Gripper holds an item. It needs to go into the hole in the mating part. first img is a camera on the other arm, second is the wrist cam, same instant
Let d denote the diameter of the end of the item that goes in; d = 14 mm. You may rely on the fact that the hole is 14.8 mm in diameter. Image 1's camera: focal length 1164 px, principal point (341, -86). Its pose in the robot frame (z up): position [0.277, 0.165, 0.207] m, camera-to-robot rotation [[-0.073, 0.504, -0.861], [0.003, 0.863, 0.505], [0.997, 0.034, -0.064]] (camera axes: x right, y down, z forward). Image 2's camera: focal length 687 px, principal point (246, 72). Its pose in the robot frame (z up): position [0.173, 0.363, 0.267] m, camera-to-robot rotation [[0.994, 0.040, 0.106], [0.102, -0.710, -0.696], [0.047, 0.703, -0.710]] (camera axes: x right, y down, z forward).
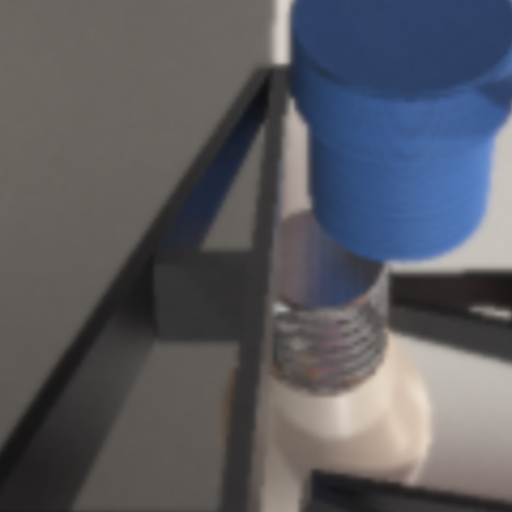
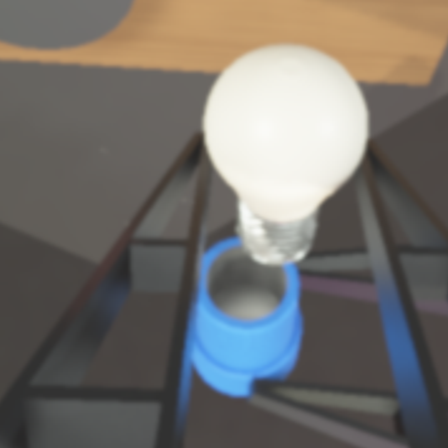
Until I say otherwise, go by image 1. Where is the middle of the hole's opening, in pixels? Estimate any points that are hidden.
(397, 192)
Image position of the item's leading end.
(323, 255)
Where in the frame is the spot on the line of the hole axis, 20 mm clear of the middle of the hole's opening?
(392, 312)
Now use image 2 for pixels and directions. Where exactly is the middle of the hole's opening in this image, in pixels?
(246, 281)
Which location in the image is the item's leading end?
(275, 232)
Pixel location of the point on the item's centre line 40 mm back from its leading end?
(290, 74)
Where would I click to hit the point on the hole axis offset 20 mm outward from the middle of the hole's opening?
(249, 216)
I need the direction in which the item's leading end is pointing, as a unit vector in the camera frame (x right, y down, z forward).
[-0.02, 0.72, 0.69]
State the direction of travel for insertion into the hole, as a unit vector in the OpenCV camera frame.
[-0.02, 0.72, 0.70]
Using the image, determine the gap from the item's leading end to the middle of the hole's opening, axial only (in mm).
3.9 mm
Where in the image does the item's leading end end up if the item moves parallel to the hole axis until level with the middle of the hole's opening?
(274, 244)
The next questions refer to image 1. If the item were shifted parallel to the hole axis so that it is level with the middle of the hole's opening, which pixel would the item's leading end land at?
(323, 230)
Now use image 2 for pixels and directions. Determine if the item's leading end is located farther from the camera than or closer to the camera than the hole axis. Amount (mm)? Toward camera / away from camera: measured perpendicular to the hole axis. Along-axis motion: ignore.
farther, 8.0 mm
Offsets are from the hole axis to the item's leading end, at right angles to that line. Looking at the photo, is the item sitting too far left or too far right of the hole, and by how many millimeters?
Too far right, 4.6 mm
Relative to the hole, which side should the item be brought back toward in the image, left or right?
Left
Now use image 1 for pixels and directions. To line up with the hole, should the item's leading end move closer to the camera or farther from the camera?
farther
